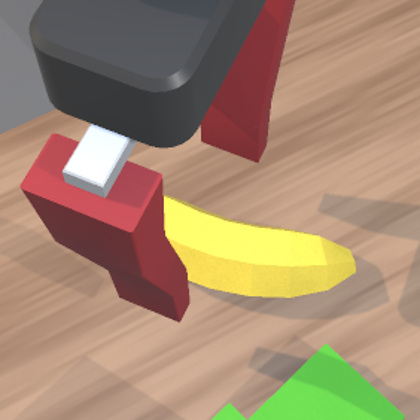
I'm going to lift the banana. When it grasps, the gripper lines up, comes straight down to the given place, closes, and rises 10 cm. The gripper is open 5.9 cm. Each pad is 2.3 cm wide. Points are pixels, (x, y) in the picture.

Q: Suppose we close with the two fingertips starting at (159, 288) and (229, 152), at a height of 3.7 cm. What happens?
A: The fingers miss it, and close on air.
